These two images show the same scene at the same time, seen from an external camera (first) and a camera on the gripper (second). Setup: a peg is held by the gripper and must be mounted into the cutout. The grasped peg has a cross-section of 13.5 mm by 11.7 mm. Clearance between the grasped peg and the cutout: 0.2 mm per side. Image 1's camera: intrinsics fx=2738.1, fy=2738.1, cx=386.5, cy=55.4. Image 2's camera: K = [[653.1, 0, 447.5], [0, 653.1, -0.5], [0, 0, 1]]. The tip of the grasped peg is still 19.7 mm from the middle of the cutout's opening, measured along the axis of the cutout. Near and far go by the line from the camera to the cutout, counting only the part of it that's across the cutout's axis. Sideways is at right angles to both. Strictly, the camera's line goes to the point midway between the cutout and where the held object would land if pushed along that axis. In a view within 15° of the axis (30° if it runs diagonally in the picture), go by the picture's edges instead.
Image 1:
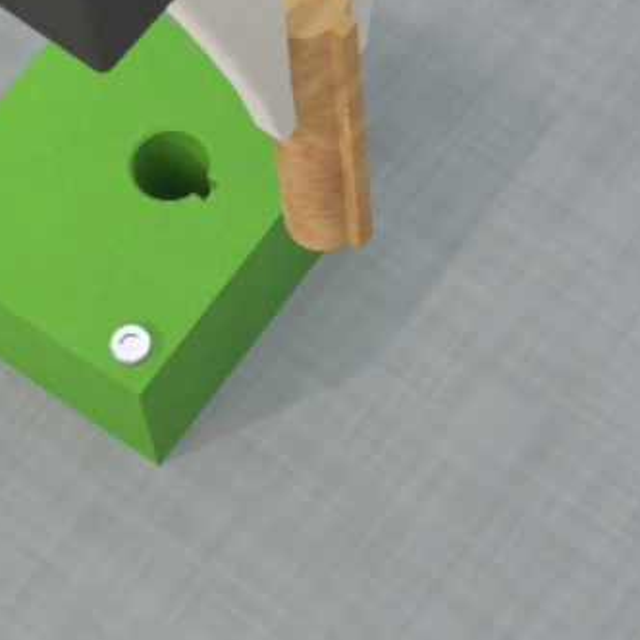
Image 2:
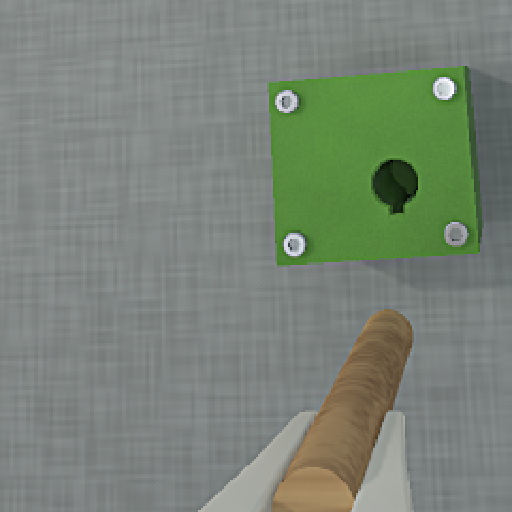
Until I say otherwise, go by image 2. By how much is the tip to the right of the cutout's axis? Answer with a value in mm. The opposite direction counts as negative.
17.9
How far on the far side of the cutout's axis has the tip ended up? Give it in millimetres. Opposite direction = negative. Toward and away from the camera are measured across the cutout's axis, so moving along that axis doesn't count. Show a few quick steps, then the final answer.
Image 2: tip at (387, 336), cutout at (395, 183)
Image 1: tip at (324, 214), cutout at (170, 163)
Let g be the gap along the axis, d the offset away from image 2's camera, and s the offset to the right in image 2
s ≈ 17.9 mm
In image 2 it looks 24.6 mm out along the axis: 0.23 g + 0.95 d - 0.21 s = 24.6
In image 1 it looks -12.0 mm out along the axis: 0.45 g - 0.89 d + 0.08 s = -12.0
Solving: g = 19.7 mm, d = 25.1 mm
So: 25.1
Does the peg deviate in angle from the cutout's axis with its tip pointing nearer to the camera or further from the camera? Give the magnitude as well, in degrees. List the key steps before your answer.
If it were straight, the peg would be seen about 23° from end-on
It's seen about 22° from end-on
Its rear end leans 23 - 22 = 1° nearer to the camera, so its tip points further from the camera
So: Further, 1°
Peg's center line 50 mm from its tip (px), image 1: (306, 43)
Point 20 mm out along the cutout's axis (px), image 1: (157, 104)
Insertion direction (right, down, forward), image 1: [0.03, 0.48, 0.88]
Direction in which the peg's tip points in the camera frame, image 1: [0.03, 0.49, 0.87]
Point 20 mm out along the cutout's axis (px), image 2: (381, 197)
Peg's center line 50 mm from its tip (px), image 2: (334, 464)
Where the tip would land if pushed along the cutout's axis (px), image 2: (401, 305)
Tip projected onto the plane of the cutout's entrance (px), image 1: (330, 270)
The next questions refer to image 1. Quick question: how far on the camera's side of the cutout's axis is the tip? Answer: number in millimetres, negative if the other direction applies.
22.2
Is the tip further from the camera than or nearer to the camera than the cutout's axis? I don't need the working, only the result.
Nearer
